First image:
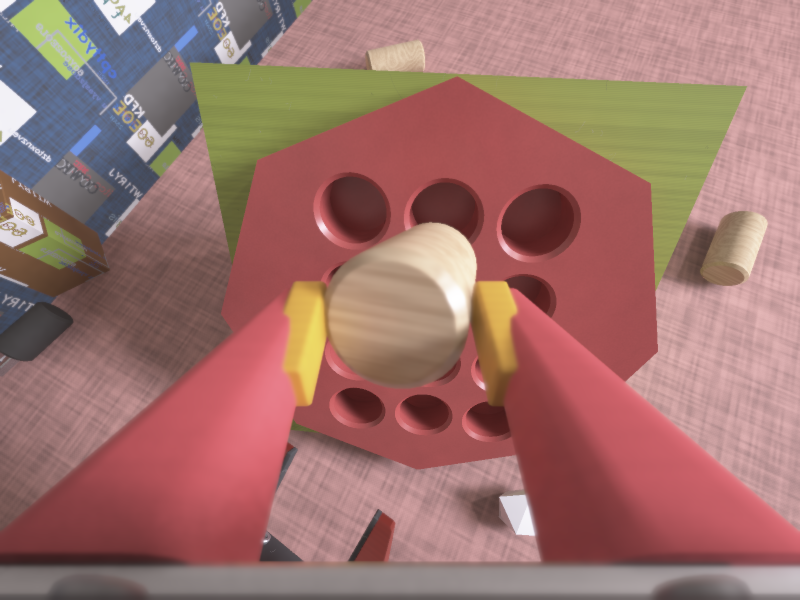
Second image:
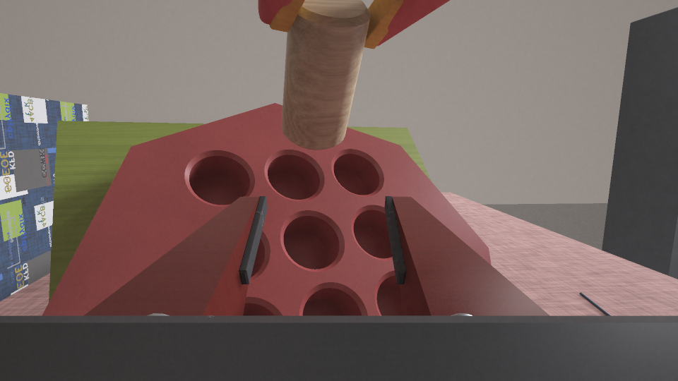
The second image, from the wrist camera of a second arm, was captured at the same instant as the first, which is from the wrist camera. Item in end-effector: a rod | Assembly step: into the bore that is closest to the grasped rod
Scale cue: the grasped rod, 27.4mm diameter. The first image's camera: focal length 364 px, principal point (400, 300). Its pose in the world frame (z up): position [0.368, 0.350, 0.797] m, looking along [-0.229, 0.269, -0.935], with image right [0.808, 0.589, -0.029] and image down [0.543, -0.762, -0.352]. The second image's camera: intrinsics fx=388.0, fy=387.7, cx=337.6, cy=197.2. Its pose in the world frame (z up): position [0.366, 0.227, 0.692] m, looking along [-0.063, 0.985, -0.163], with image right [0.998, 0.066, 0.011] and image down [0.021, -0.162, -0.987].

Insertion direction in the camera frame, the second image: [-0.35, 0.51, 0.78]
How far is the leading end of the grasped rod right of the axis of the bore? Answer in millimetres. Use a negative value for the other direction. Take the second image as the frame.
-1.0
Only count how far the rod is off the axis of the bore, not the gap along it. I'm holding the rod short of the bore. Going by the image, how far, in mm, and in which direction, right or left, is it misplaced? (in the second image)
1.0 mm, left
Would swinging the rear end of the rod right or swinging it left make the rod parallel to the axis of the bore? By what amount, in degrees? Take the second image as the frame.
13.8° right
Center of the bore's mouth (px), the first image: (443, 219)
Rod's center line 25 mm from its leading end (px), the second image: (320, 80)
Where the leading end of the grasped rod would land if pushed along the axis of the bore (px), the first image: (434, 227)
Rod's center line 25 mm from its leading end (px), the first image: (418, 285)
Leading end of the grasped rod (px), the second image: (313, 132)
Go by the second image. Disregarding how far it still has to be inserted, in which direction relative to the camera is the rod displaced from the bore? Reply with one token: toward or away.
toward
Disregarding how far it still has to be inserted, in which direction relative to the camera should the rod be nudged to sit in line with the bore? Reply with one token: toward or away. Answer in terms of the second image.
away
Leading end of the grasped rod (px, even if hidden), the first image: (432, 266)
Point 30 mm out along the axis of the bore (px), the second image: (313, 137)
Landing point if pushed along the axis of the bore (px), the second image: (290, 180)
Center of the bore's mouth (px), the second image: (295, 174)
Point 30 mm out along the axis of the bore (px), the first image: (444, 246)
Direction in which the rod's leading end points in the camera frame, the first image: [0.22, -0.28, 0.93]
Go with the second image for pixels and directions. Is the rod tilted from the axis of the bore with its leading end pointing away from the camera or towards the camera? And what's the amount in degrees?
5.8° towards
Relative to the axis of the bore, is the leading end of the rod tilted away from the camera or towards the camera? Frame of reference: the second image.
Towards
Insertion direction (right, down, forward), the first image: [0.09, -0.50, 0.86]
